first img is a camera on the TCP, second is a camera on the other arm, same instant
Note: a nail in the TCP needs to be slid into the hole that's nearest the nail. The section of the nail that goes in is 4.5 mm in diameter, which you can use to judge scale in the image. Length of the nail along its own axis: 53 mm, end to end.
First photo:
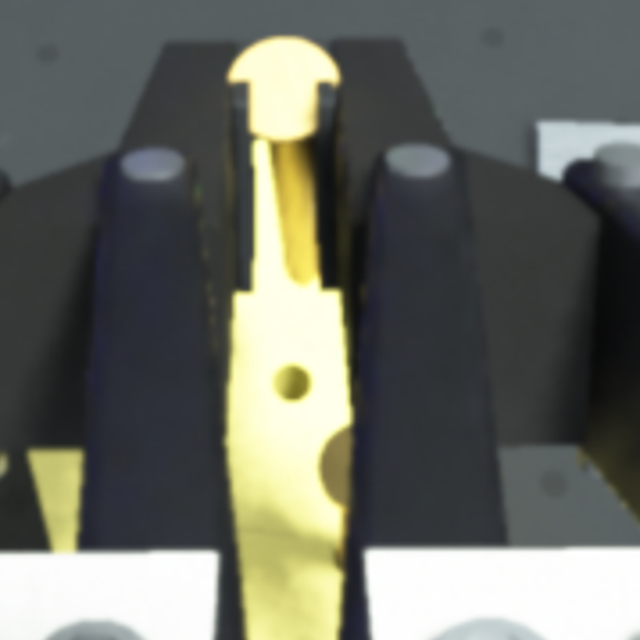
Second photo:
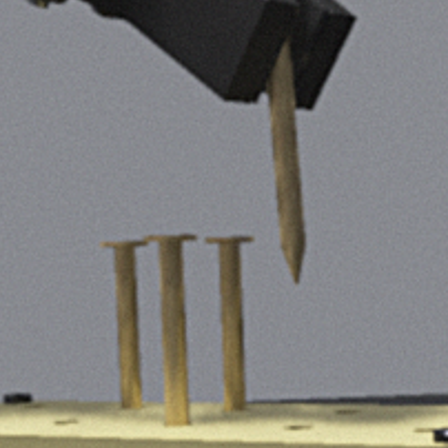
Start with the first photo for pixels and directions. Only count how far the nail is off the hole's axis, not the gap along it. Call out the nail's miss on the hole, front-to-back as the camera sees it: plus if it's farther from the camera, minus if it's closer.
+2.3 mm
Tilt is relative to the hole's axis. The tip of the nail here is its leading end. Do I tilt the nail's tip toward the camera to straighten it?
Yes.
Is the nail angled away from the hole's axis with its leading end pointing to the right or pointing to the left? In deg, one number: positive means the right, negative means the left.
2
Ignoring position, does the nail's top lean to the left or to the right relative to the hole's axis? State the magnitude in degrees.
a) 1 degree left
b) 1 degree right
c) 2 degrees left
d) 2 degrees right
c
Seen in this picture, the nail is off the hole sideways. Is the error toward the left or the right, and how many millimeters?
Toward the right, 1.9 mm
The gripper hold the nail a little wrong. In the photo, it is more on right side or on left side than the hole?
Right side
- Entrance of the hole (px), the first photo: (292, 382)
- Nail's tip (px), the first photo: (304, 286)
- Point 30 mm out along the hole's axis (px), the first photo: (288, 287)
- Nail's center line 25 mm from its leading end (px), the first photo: (296, 207)
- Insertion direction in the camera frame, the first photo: [0.04, 0.56, 0.83]
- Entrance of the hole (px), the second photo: (298, 427)
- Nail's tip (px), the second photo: (296, 284)
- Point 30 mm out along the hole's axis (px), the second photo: (293, 258)
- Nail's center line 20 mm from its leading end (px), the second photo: (287, 169)
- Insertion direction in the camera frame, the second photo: [0.03, 0.99, 0.10]
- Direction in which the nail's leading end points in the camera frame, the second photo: [0.08, 1.00, 0.01]
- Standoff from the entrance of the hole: 25.5 mm
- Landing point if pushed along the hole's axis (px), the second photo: (301, 429)
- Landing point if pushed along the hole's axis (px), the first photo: (305, 366)
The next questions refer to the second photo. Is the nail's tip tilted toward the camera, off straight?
Yes.
